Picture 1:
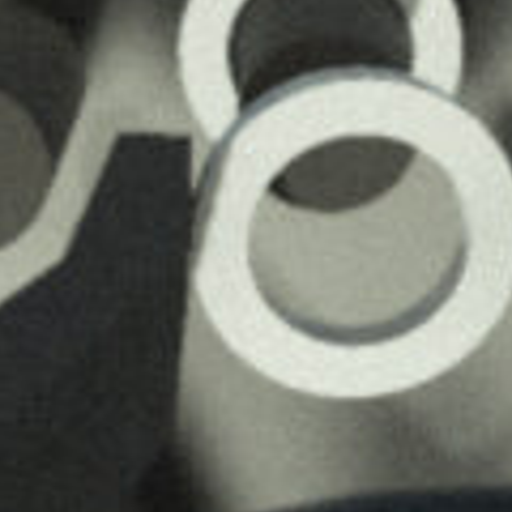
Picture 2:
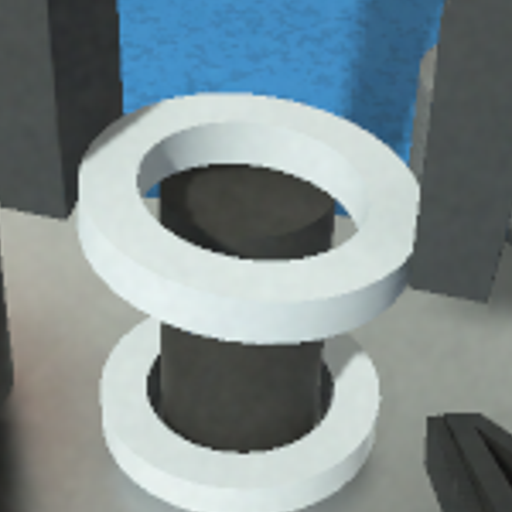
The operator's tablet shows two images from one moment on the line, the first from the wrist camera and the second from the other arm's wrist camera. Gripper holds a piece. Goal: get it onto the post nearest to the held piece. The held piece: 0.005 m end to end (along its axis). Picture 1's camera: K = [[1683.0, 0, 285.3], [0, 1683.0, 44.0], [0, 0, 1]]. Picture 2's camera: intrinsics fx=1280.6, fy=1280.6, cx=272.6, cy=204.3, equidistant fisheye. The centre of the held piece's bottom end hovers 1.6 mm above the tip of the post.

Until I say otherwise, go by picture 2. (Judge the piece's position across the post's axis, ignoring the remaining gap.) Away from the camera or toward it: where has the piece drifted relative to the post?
Toward it
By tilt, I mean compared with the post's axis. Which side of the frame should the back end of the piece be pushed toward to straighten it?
Left
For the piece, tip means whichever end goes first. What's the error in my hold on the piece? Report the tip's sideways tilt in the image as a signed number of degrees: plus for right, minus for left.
-5°
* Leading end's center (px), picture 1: [352, 224]
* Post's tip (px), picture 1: [328, 125]
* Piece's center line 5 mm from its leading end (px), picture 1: [359, 241]
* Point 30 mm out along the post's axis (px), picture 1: [340, 231]
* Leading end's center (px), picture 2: [247, 229]
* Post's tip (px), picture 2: [247, 183]
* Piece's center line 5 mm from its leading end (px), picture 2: [253, 187]
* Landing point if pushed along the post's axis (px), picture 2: [247, 242]
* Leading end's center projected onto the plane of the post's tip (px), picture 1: [351, 218]
